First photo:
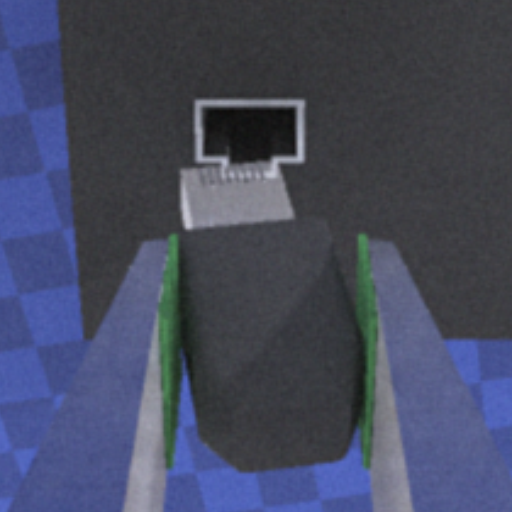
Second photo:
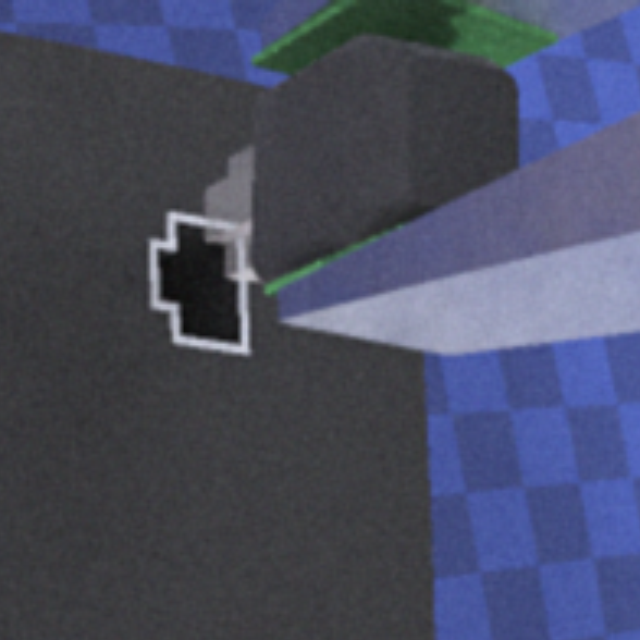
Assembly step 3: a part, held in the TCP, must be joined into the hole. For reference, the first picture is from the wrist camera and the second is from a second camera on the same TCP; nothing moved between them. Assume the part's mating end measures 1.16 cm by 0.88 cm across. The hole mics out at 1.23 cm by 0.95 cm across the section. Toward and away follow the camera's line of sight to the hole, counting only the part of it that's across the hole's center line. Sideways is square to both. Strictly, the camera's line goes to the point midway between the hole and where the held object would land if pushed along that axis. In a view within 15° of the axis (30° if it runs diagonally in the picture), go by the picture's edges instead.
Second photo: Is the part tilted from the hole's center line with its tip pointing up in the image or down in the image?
Up
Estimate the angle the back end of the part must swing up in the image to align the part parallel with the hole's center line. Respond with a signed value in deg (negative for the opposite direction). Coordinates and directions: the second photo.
3
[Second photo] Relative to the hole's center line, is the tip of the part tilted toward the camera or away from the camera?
Away
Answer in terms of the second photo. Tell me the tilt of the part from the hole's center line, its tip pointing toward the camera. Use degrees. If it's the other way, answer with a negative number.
-14
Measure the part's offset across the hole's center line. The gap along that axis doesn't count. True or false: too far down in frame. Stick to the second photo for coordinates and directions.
False
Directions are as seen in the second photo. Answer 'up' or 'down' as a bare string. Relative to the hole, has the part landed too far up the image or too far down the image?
up
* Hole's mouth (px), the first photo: (249, 131)
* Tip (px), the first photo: (229, 186)
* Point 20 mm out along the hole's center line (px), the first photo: (247, 203)
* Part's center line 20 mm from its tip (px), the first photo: (256, 296)
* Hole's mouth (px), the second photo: (208, 282)
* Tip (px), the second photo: (258, 221)
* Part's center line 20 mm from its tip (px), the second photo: (346, 184)
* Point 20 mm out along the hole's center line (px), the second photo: (321, 223)
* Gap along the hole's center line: 12 mm
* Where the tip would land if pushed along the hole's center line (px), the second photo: (192, 258)
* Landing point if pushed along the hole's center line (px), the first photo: (231, 143)
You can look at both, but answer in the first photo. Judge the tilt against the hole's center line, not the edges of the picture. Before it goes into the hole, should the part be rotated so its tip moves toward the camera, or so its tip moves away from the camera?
It should be rotated so its tip moves away from the camera.
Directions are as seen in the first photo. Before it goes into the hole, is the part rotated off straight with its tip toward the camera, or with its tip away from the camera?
It's rotated with its tip toward the camera.
